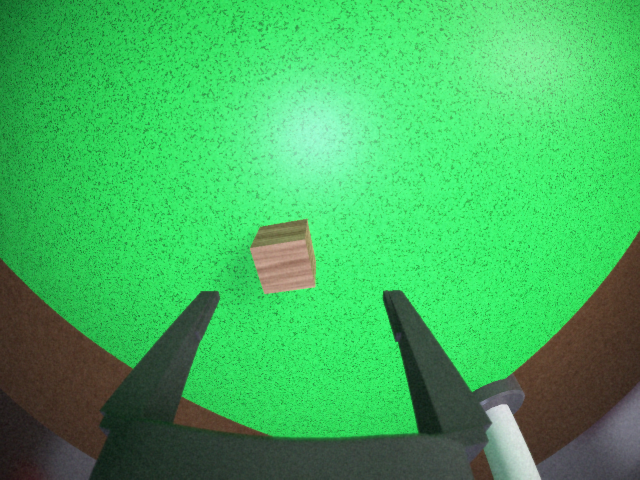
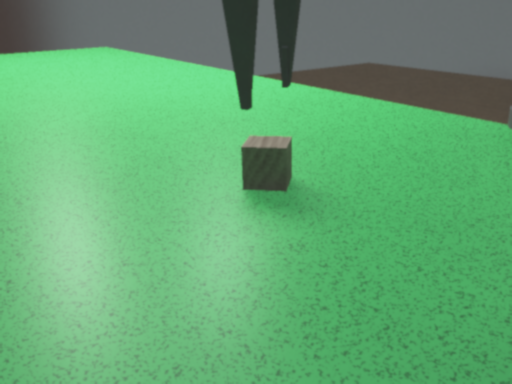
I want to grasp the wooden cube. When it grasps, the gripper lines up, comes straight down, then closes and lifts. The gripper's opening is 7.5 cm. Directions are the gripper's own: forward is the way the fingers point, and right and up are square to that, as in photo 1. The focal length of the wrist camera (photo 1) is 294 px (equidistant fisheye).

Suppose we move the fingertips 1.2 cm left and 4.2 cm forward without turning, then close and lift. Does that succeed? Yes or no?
Yes

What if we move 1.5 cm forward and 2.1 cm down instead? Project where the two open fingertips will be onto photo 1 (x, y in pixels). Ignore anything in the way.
(234, 309) and (373, 309)

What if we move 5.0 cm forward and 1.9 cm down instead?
(247, 273) and (365, 272)
